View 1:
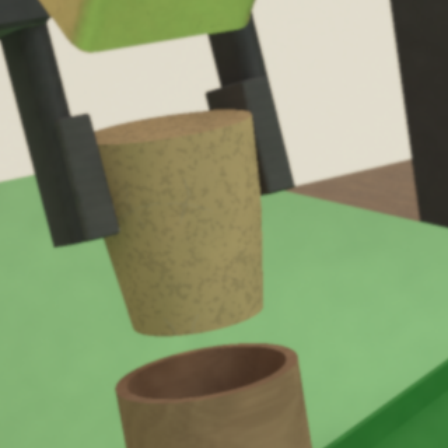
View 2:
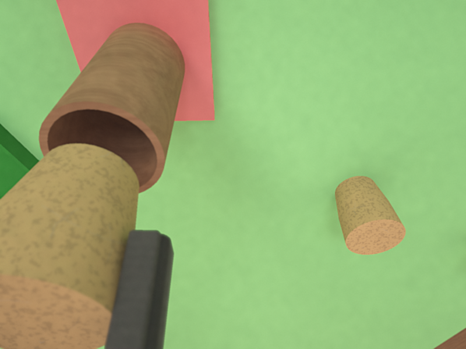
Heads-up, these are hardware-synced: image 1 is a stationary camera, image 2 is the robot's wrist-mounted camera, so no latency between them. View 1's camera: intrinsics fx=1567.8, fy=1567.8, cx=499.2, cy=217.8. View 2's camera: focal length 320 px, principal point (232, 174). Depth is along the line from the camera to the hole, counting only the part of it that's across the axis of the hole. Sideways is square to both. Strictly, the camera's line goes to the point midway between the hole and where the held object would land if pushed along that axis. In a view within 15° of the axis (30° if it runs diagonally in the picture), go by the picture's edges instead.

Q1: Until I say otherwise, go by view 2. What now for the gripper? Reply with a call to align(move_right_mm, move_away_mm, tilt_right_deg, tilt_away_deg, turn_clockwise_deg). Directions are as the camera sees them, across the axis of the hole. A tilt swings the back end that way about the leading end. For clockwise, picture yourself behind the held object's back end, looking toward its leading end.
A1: align(0.2, -0.1, 0, 0, 0)
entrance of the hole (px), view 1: (207, 371)
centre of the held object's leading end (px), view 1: (198, 316)
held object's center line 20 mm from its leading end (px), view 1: (183, 223)
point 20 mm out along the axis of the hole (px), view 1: (191, 280)
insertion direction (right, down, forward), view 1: [0.12, 0.97, 0.22]
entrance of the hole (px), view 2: (103, 155)
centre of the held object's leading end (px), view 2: (91, 181)
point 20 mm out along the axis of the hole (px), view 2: (83, 201)
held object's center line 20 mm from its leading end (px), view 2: (65, 237)
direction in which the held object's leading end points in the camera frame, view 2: [-0.02, -0.66, 0.75]
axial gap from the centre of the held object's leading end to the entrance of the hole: 12 mm
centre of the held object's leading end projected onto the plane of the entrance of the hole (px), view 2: (103, 155)
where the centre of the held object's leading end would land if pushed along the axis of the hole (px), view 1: (208, 371)
